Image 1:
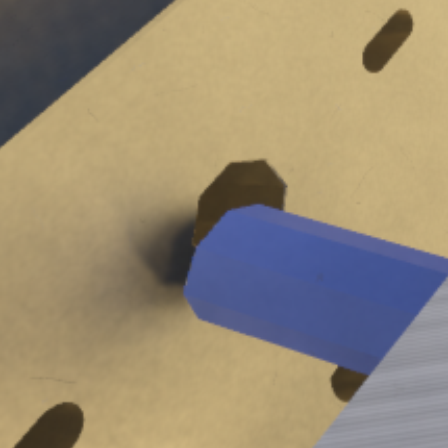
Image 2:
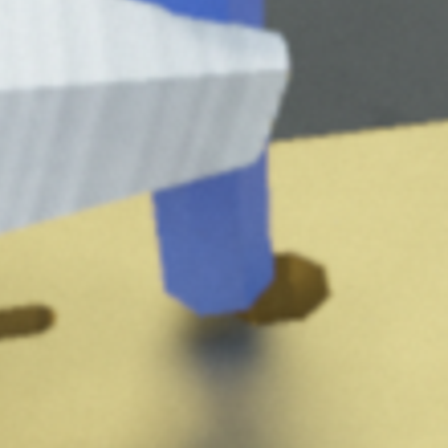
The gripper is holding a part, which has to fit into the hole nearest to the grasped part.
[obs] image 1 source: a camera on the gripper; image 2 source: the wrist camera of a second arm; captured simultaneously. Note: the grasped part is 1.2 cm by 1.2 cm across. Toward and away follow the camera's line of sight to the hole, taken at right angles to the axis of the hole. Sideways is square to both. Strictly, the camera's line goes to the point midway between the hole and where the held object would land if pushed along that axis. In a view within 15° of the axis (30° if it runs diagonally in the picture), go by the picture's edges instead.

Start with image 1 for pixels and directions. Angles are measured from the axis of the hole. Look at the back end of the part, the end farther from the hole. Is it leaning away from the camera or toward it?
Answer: Away

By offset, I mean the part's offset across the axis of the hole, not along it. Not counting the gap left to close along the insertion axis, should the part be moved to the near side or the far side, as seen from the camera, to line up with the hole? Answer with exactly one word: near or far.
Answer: far

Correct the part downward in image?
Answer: No

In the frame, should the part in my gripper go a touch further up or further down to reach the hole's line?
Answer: up

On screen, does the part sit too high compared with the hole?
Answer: No

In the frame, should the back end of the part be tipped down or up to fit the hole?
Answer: up

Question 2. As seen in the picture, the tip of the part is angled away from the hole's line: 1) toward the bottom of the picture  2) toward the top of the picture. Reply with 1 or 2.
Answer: 2

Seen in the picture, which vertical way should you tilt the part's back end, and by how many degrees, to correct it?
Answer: Up, 9°
